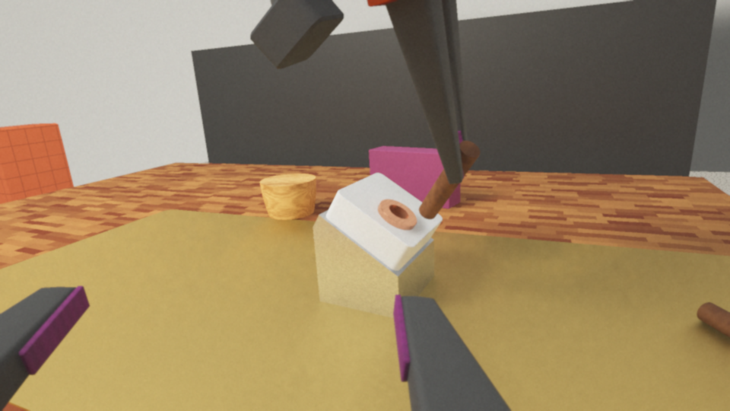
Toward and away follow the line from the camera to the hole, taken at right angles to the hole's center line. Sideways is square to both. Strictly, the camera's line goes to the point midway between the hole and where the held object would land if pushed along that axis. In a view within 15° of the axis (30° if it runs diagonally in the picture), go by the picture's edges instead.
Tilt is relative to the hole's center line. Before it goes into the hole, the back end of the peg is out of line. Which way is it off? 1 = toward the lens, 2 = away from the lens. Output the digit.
1
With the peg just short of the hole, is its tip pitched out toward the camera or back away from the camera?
Back away from the camera
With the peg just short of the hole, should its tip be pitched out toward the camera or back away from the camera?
Out toward the camera
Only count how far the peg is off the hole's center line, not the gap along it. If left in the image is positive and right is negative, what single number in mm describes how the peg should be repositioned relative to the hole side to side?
+14 mm
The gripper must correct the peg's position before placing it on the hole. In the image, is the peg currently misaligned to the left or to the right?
To the right
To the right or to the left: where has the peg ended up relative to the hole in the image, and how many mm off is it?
To the right, 14 mm
